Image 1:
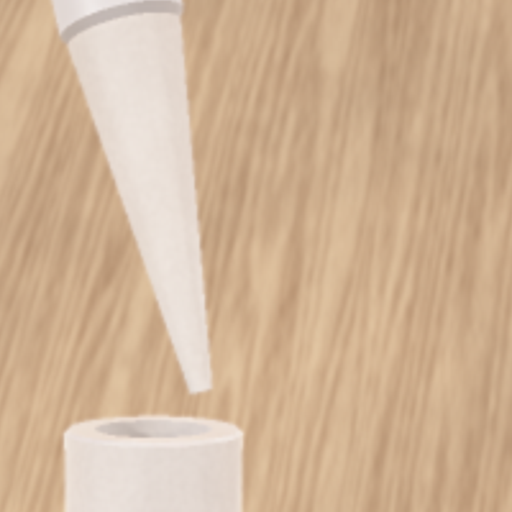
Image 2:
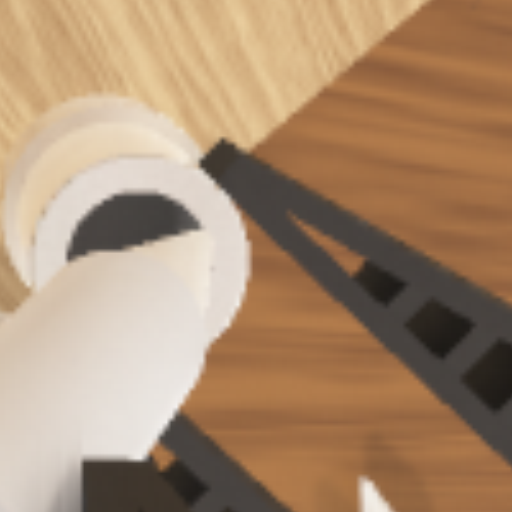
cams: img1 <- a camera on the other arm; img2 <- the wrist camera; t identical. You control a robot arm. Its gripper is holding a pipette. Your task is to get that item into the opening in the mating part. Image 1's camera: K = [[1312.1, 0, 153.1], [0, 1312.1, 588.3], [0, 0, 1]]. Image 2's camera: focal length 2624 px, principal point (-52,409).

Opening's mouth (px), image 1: (153,428)
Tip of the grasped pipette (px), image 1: (201,391)
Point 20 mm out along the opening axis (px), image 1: (153,232)
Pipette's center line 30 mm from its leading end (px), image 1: (137,96)
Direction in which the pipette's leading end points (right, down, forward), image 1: [0.22, 0.97, 0.13]
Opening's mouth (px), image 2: (138,263)
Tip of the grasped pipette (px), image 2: (200,243)
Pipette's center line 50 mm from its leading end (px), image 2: (81,379)
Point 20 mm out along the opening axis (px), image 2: (156,295)
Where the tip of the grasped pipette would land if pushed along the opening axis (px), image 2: (195,237)
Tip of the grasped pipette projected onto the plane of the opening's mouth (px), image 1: (200,431)
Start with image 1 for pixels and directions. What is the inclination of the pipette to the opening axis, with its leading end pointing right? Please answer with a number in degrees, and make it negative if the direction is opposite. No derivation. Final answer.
+13
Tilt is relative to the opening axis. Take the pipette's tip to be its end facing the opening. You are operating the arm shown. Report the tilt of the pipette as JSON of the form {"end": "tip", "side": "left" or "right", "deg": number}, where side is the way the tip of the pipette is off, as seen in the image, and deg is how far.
{"end": "tip", "side": "right", "deg": 13}
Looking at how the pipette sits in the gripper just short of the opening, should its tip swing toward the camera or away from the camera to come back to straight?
Its tip should swing 8° away from the camera.
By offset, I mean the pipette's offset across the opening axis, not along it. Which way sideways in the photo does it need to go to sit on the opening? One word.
left
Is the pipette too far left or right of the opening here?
right
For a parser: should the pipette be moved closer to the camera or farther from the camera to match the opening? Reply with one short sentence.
It should be moved farther from the camera.
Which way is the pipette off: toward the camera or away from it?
Toward the camera, 2 mm.
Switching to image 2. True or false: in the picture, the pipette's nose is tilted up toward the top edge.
True
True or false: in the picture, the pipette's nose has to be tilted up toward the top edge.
False
